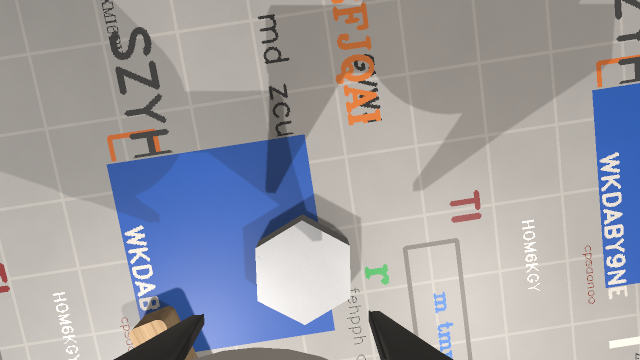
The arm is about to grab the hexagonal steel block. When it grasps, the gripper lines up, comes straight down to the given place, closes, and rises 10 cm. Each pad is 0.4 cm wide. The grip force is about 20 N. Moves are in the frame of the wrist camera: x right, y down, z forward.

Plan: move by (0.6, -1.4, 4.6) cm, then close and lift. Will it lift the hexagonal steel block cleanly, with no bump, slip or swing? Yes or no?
Yes

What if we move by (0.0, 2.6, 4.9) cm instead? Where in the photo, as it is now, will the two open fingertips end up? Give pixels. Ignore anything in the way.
(232, 337) and (356, 335)
